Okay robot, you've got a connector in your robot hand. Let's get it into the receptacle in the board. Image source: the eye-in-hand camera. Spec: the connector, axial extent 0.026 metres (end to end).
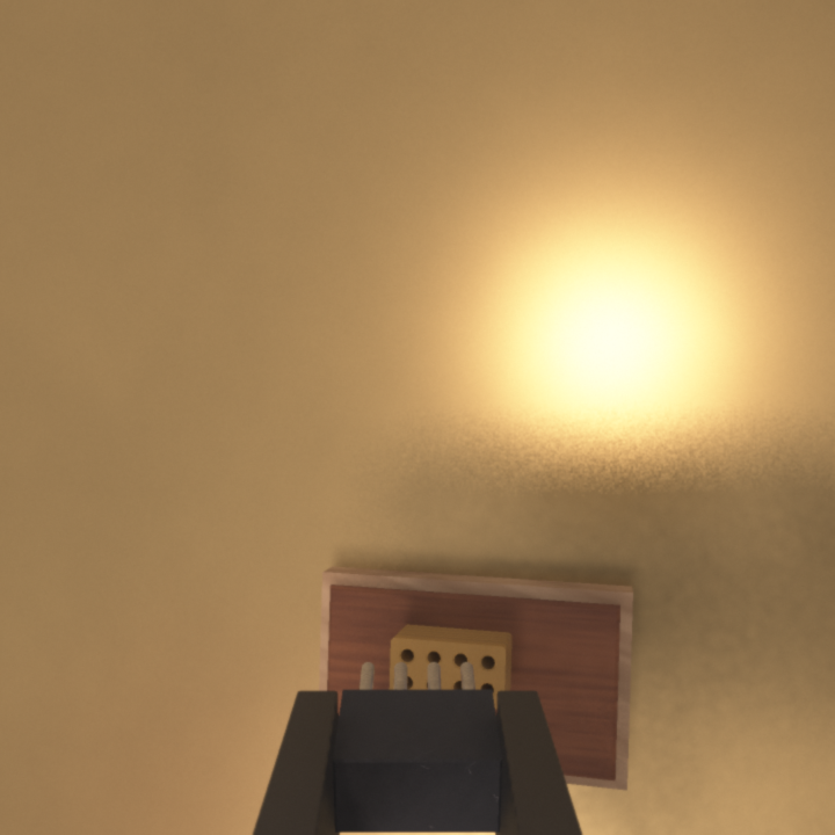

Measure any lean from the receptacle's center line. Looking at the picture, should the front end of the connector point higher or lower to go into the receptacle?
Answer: lower
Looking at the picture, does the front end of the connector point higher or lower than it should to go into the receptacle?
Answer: higher
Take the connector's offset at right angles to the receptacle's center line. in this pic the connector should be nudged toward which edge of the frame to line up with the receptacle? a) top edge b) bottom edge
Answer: b
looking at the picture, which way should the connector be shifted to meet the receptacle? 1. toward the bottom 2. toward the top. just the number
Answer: 1
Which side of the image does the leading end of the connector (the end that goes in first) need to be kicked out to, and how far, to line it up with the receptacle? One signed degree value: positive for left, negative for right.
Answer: -11°
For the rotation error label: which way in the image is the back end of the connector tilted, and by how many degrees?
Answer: Right, 11°
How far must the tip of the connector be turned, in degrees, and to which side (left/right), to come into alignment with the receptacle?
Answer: 11 degrees, right
